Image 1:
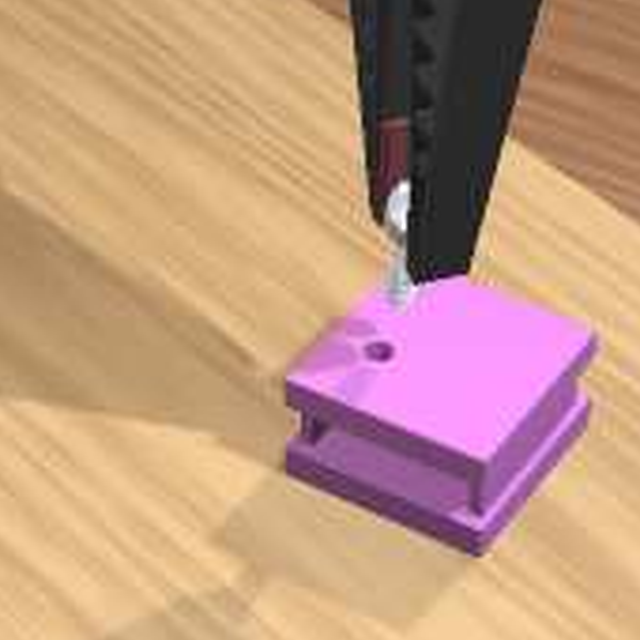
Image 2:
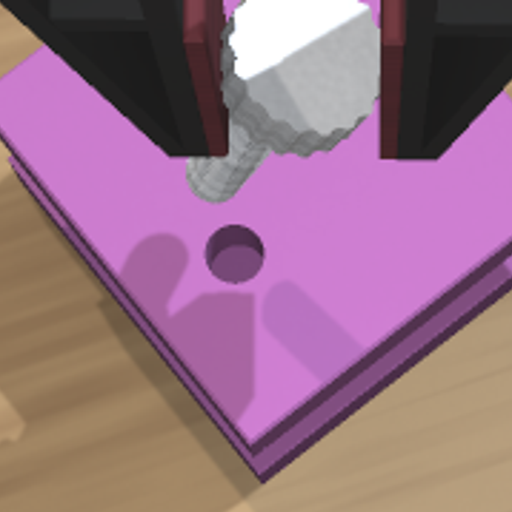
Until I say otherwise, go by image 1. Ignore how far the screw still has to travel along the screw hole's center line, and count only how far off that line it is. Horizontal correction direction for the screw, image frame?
left

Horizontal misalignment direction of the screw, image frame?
right

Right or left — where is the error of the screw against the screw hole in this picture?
Right

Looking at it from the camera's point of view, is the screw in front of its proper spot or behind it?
behind

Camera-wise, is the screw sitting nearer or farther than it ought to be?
farther

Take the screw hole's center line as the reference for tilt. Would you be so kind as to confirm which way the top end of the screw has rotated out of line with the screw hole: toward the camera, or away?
Toward

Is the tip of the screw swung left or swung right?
It's swung left.
